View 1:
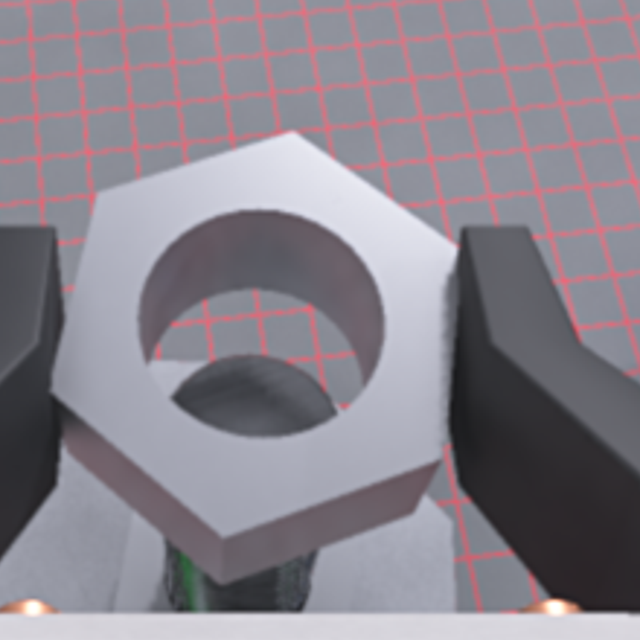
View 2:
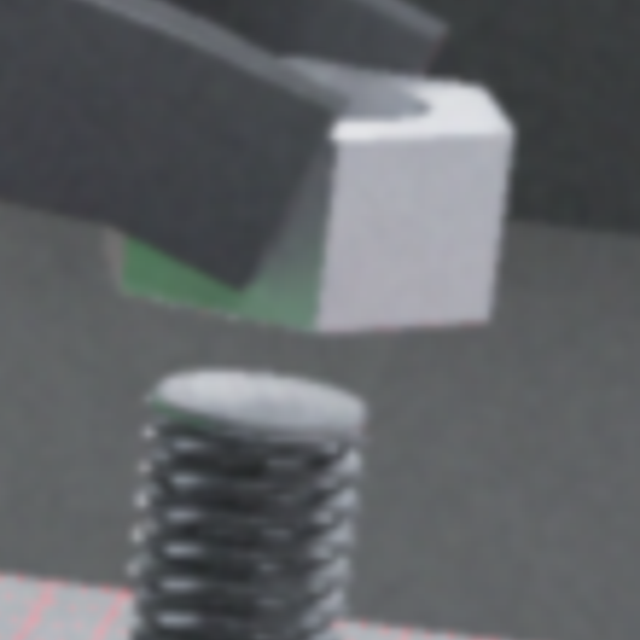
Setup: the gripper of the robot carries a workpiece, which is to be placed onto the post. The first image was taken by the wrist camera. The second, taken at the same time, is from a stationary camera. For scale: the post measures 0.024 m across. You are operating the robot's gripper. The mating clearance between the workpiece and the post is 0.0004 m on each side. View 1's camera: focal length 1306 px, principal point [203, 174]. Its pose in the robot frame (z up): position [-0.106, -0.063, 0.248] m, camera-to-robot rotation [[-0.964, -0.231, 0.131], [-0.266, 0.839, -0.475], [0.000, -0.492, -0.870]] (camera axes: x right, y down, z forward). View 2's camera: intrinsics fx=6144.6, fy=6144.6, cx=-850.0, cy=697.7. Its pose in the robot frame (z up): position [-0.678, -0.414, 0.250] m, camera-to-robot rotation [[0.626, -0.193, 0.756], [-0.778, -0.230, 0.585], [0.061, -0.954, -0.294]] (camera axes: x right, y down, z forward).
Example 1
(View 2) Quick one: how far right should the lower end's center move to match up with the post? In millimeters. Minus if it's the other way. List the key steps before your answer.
Lower end at [291, 285], post at [260, 398]
Gap along the axis ≈ 12.8 mm
Pushed straight on, it lands at [278, 401]
Its miss has a component of 17.6 px right
Scale that way ≈ 9.46 px/mm
Offset = 17.6 / 9.46 = 1.9 mm
Final answer: -1.9
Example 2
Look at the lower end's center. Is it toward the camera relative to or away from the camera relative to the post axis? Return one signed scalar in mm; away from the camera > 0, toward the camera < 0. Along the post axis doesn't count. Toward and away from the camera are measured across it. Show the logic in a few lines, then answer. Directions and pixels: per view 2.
View 2: lower end at [291, 285], post at [260, 398]
View 1: lower end at [254, 389], post at [251, 440]
Let g be the gap along the axis, d the offset away from view 2's camera, and s the offset to the right in view 2
s ≈ 1.9 mm
In view 2 it looks 12.3 mm out along the axis: 0.97 g + 0.23 d = 12.3
In view 1 it looks -0.2 mm across the axis (right is positive): -0.95 d - 0.32 s = -0.2
Solving: g = 12.8 mm, d = -0.4 mm
Final answer: -0.4
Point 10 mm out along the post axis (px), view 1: [253, 413]
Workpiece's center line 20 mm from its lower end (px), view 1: [261, 319]
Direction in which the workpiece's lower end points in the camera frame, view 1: [0.00, 0.49, 0.87]
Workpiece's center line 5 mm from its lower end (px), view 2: [297, 239]
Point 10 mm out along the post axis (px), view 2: [271, 307]
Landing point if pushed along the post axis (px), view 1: [250, 425]
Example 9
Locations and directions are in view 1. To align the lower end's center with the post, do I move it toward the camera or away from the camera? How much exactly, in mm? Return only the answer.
Toward, 1.9 mm
